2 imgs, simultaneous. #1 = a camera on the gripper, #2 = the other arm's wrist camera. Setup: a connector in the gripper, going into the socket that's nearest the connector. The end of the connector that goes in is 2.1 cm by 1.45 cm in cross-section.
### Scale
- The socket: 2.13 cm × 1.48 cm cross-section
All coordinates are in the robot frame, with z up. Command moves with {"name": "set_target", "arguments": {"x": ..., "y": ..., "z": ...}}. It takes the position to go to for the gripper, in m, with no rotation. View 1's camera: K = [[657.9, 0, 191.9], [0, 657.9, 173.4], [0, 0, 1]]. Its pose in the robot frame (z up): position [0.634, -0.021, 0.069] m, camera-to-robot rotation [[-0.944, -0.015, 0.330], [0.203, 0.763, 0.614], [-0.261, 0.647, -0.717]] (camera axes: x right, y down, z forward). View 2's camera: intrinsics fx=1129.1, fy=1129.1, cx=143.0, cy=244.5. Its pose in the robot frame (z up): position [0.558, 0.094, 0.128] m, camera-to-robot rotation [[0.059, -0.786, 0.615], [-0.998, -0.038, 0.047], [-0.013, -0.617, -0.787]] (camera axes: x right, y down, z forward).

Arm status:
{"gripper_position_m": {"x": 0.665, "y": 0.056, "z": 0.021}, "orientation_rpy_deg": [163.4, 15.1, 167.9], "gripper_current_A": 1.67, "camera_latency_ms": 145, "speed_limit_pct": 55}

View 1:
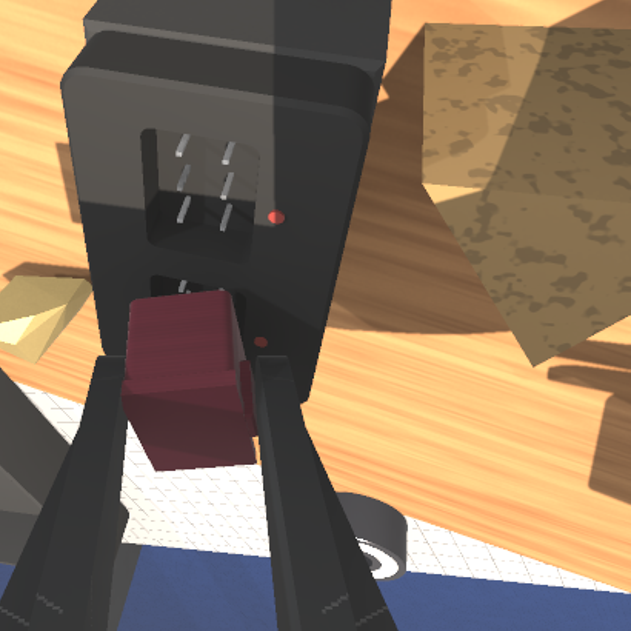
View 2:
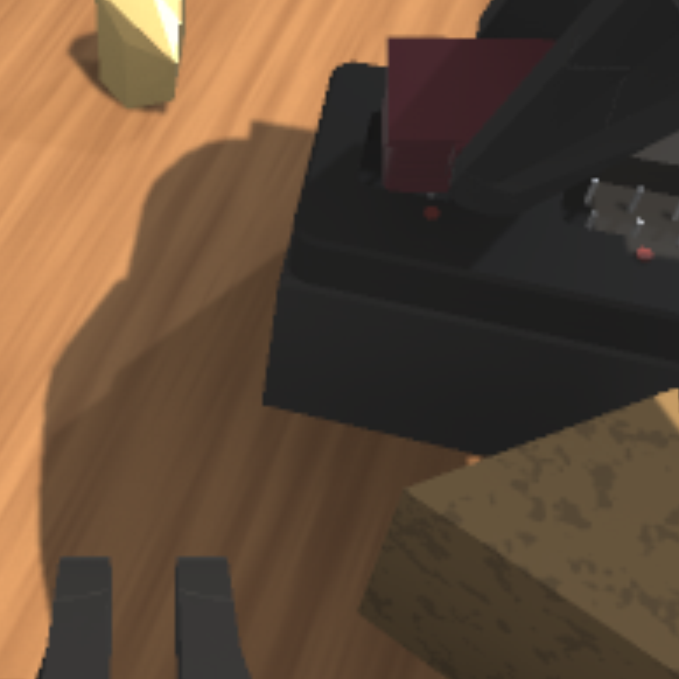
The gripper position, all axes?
{"x": 0.665, "y": 0.056, "z": 0.021}
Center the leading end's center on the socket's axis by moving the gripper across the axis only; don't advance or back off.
{"name": "set_target", "arguments": {"x": 0.665, "y": 0.058, "z": 0.021}}
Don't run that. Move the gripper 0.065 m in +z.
{"name": "set_target", "arguments": {"x": 0.665, "y": 0.056, "z": 0.086}}
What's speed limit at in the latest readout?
55%
